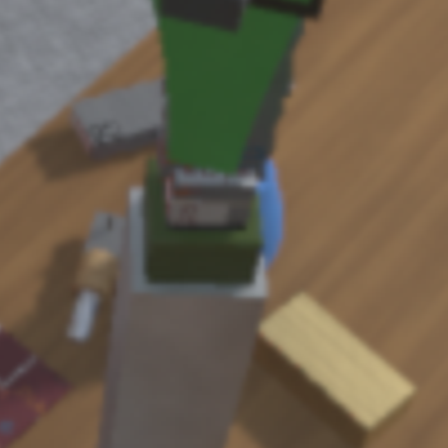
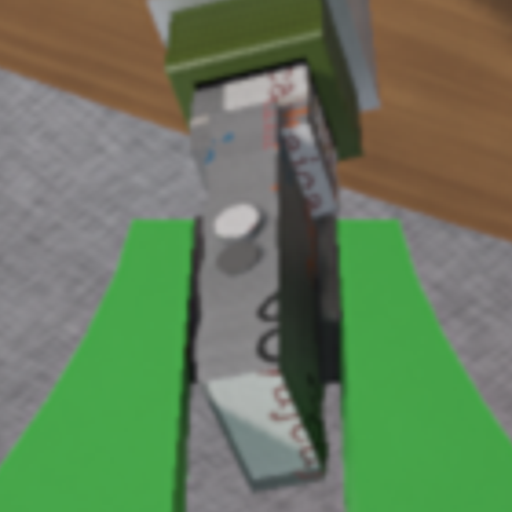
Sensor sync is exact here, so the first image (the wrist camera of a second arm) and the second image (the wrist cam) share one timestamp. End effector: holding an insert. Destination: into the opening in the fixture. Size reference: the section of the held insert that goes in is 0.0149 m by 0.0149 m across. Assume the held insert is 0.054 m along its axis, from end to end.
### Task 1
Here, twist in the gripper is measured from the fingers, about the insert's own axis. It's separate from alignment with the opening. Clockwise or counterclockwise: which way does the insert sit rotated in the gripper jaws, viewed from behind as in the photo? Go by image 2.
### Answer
Counterclockwise
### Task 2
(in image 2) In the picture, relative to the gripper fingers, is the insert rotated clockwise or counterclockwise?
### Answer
It's rotated counterclockwise.
